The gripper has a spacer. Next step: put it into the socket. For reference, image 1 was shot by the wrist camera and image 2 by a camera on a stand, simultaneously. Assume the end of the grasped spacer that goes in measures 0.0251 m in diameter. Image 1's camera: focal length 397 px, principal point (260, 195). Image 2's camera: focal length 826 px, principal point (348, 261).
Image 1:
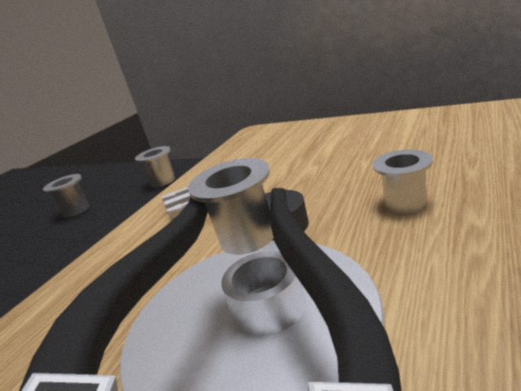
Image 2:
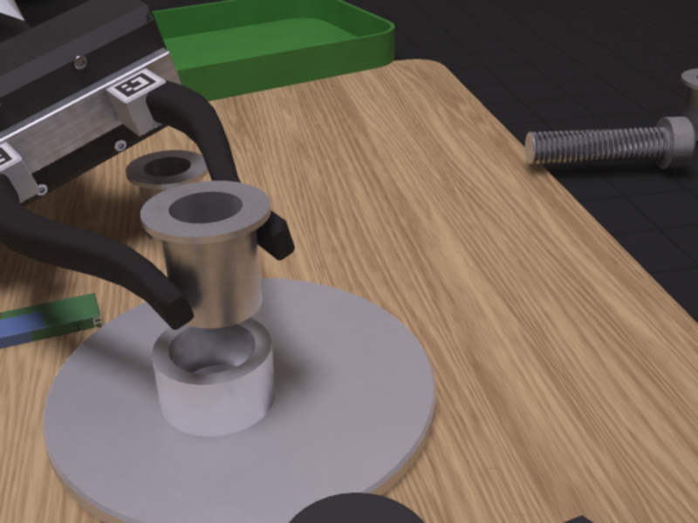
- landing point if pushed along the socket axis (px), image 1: (256, 268)
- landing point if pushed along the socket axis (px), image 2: (222, 352)
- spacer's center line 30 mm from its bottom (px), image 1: (228, 176)
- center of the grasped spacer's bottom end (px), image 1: (247, 236)
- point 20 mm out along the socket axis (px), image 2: (205, 290)
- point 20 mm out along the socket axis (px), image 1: (248, 236)
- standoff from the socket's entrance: 17 mm
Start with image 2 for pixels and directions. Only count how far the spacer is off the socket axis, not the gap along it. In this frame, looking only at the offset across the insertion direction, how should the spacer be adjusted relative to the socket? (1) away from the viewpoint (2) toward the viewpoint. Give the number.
1
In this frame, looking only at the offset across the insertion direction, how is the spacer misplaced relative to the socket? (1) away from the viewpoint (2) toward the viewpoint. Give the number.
2
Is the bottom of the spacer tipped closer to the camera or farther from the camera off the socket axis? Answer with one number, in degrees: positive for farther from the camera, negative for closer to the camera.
-2
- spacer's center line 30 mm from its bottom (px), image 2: (205, 207)
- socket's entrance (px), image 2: (212, 346)
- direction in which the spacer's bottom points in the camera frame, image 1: [0.24, 0.86, 0.45]
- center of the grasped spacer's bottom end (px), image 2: (217, 303)
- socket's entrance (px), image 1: (259, 274)
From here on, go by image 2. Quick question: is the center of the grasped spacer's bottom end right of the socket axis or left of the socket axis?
right
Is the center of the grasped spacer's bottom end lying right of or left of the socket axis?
right
